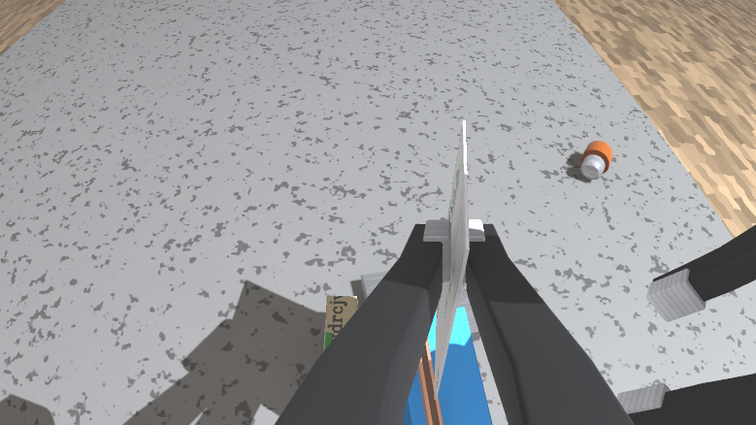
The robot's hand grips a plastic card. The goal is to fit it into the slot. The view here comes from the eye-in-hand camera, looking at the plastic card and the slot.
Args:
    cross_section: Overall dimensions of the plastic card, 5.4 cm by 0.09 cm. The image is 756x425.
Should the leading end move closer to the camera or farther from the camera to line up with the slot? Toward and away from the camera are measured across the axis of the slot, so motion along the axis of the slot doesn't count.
Closer
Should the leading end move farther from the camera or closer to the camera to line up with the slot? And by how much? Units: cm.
0.90 cm closer
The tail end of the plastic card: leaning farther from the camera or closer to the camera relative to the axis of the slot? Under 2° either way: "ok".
ok
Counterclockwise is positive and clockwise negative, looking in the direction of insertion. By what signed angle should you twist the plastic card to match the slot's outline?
+10°
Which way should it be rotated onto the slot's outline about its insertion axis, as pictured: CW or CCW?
CCW
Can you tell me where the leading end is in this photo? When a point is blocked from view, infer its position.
(436, 339)
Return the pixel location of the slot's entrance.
(426, 368)
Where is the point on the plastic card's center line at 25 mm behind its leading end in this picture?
(443, 304)
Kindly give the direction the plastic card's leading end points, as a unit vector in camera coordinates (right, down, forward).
[-0.12, 0.78, 0.62]
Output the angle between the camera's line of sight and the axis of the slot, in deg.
28
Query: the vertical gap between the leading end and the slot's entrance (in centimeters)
0.94
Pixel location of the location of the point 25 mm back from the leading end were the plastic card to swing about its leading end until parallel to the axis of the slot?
(442, 304)
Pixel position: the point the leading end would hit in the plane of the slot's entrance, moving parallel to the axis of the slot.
(434, 350)
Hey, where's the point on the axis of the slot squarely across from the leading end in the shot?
(428, 357)
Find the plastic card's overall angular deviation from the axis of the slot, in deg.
0
